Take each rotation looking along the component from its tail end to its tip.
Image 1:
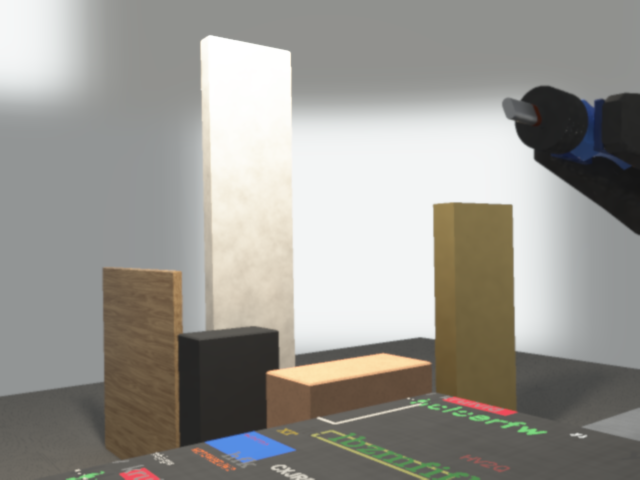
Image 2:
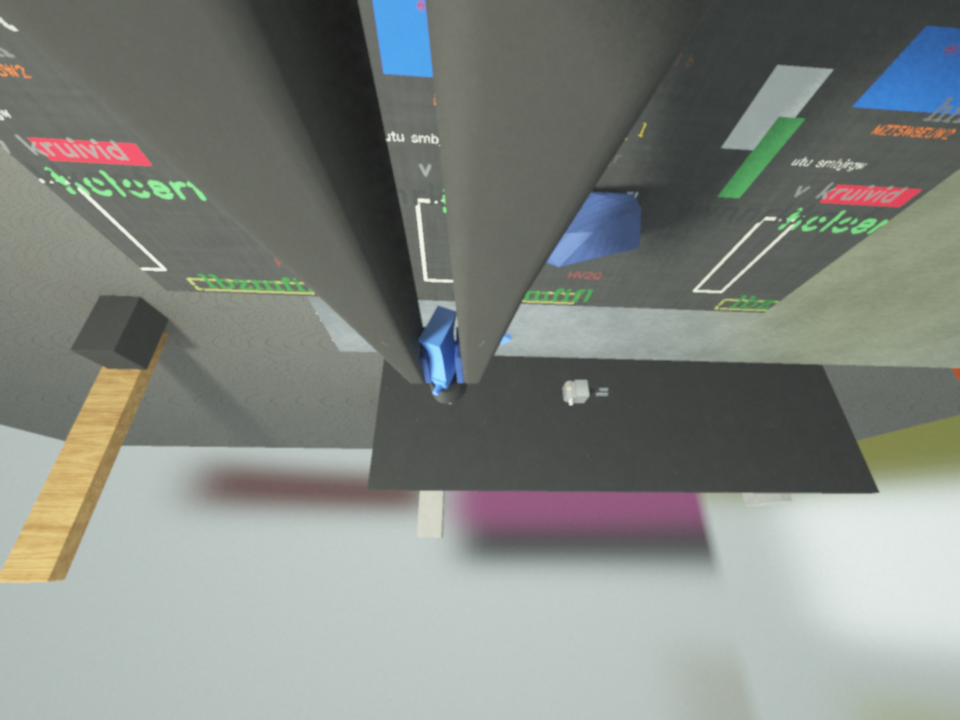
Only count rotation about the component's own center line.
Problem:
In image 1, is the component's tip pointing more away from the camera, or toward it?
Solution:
toward
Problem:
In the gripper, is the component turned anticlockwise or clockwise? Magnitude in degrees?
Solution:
21° clockwise
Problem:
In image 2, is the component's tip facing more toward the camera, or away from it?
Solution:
away
